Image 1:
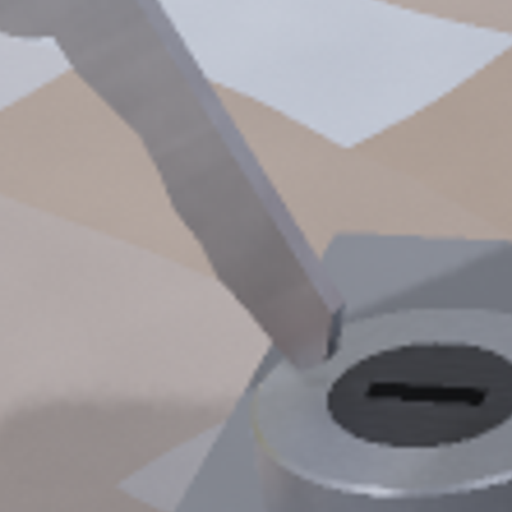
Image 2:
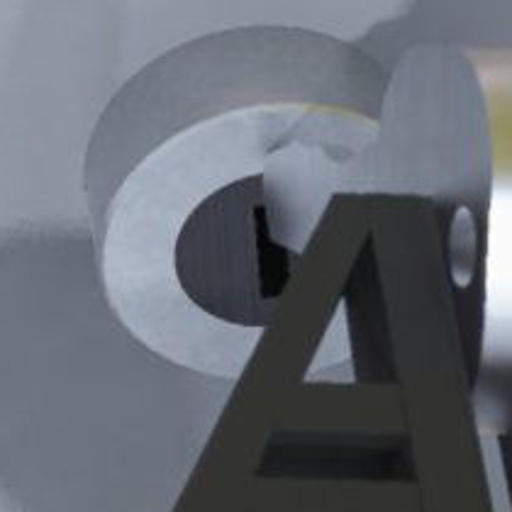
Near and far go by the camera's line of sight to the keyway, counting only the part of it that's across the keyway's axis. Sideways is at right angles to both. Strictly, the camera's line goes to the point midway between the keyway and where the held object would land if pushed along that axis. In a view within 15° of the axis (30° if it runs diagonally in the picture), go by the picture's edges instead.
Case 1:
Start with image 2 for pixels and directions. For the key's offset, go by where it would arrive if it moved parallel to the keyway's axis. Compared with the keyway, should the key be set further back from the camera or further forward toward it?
Further back
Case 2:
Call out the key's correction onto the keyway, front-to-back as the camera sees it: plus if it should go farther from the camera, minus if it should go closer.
+7.9 mm
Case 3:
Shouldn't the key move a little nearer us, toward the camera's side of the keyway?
No
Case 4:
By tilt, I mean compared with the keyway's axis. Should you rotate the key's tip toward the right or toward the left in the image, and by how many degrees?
Toward the right, 11°
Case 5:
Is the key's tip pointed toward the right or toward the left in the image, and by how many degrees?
Toward the left, 11°
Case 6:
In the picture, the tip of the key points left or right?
left
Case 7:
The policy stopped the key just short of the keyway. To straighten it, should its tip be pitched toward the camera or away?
Its tip should be pitched toward the camera.
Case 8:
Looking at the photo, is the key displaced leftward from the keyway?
No
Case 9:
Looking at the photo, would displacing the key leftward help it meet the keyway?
Yes
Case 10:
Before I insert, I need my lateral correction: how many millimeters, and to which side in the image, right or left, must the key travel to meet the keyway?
1.8 mm, left
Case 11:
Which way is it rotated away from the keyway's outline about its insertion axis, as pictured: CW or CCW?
CW
